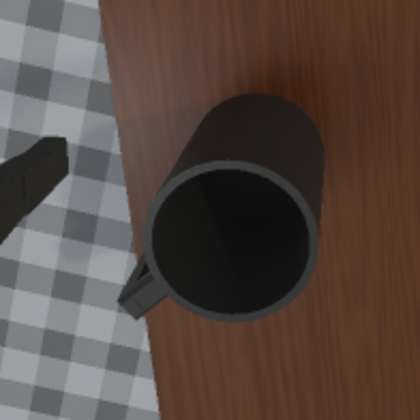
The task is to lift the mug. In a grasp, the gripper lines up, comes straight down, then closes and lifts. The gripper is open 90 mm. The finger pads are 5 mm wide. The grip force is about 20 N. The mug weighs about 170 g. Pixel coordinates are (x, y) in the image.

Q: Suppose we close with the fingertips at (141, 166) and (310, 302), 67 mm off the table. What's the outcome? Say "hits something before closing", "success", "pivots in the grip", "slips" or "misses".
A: success
